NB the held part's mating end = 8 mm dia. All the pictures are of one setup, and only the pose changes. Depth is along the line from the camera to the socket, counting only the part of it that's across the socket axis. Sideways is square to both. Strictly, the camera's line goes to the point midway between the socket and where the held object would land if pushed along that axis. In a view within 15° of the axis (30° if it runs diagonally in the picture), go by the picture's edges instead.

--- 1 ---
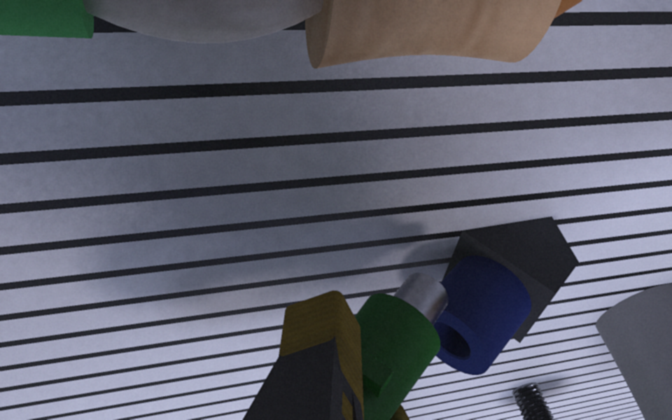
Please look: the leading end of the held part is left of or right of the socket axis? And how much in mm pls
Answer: Left, 8.3 mm

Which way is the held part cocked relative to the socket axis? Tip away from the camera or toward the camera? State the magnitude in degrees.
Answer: Away, 2°

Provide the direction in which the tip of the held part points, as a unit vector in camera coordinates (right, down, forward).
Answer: [0.58, -0.59, 0.56]

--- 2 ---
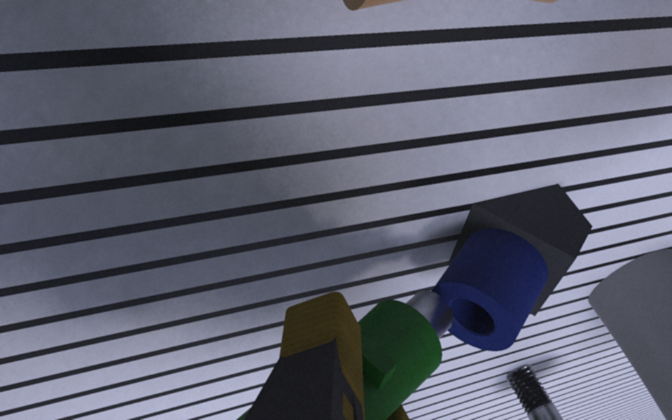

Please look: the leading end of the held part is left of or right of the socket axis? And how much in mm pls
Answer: Left, 5.8 mm

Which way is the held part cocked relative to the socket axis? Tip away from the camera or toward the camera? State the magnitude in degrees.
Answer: Away, 10°

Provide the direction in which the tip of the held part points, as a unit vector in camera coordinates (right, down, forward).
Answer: [0.65, -0.39, 0.66]

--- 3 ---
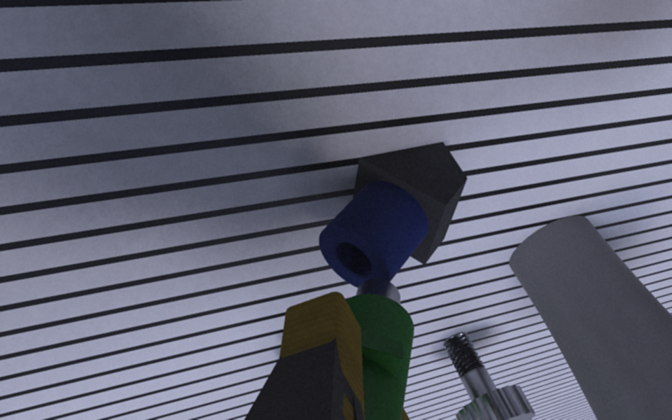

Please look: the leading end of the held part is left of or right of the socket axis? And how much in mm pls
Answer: Right, 7.8 mm

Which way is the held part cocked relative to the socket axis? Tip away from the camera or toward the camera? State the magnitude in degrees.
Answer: Away, 25°

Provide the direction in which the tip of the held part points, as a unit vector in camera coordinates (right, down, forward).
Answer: [0.18, -0.48, 0.86]

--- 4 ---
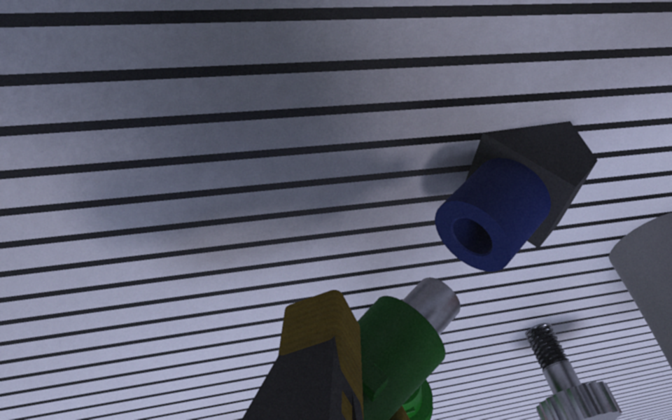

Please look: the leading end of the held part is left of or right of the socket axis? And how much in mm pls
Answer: Right, 2.8 mm

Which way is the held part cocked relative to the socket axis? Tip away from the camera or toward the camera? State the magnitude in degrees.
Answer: Toward, 1°

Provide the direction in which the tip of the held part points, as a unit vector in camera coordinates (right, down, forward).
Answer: [0.68, -0.56, 0.48]

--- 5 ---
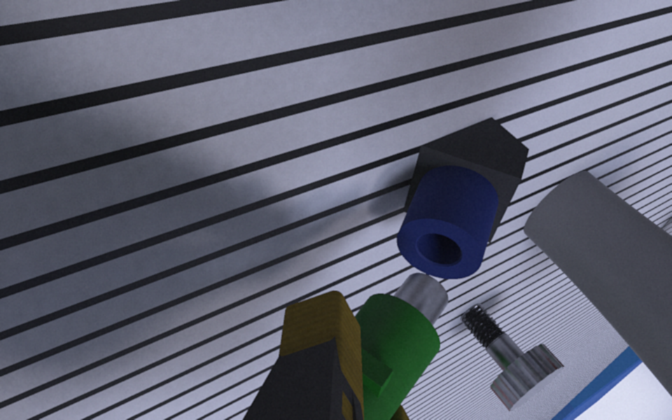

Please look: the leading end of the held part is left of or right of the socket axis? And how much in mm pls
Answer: Right, 0.6 mm

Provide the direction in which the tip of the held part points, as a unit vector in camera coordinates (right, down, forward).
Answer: [0.58, -0.59, 0.56]
